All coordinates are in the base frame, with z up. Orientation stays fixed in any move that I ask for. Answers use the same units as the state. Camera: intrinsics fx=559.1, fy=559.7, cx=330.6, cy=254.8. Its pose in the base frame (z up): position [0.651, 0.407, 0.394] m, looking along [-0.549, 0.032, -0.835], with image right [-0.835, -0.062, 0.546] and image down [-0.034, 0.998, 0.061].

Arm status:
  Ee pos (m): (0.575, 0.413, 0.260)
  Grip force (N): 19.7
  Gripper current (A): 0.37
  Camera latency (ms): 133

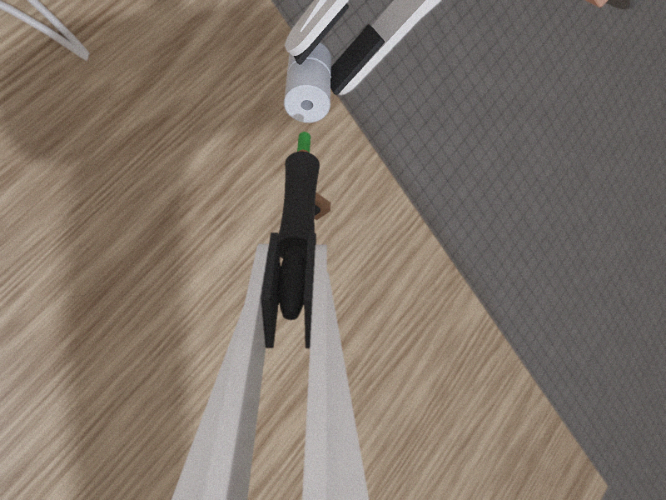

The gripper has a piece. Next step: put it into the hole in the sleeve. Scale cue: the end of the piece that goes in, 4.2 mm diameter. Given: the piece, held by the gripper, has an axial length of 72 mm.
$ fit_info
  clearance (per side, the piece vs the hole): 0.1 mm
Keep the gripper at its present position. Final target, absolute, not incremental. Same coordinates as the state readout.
(0.575, 0.413, 0.260)

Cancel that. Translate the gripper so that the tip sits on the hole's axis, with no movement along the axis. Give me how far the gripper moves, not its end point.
(0.000, 0.000, 0.000)
